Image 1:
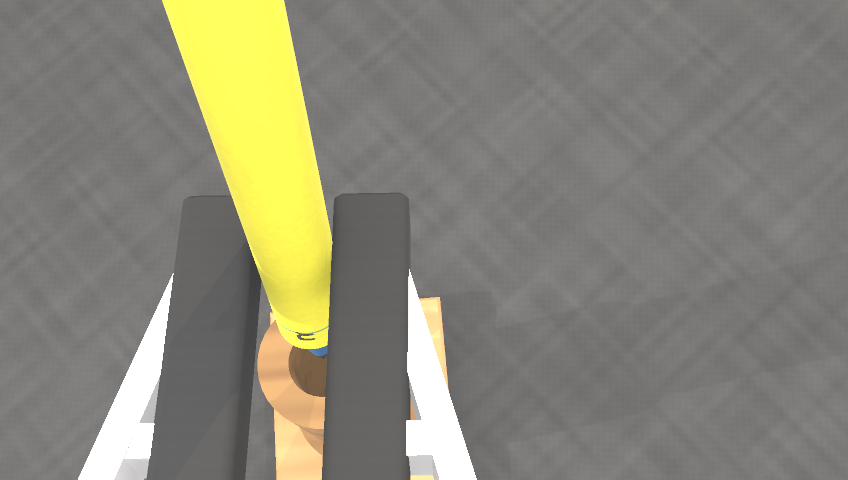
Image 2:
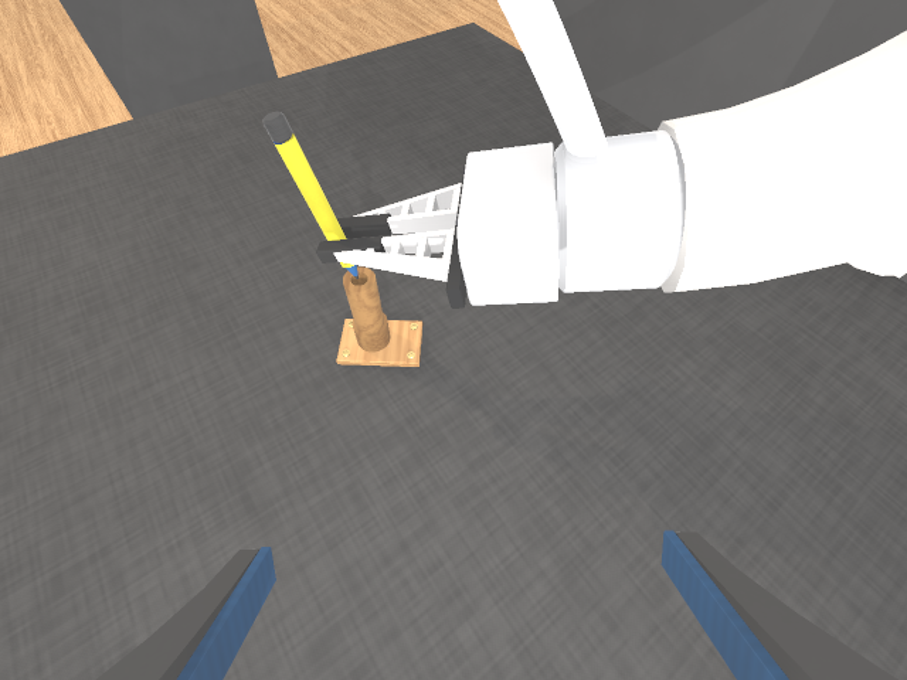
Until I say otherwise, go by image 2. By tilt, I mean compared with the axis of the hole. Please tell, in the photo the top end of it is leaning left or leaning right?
left
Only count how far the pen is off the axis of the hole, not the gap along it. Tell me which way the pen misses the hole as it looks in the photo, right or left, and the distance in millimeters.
Left, 0.7 millimeters
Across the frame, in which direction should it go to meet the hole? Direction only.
right
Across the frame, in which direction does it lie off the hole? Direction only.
left
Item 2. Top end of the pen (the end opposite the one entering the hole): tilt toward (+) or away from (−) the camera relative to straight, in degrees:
-7°
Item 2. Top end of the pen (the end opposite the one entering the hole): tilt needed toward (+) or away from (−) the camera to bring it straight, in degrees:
7°
